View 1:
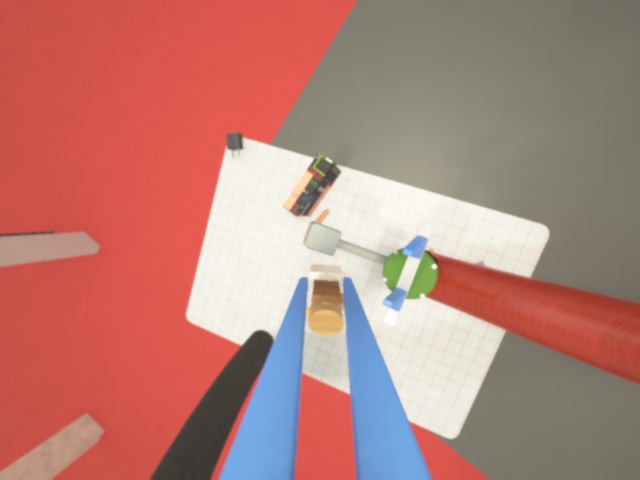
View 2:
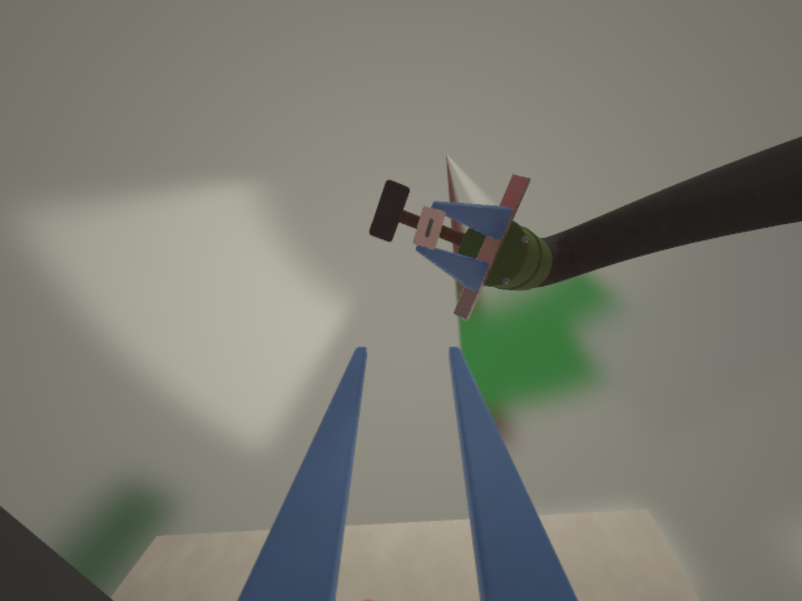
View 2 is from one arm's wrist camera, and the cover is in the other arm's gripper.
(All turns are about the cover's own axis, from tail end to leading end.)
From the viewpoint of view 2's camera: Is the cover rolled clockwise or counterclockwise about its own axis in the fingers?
Counterclockwise

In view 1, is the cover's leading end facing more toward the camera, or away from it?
Away
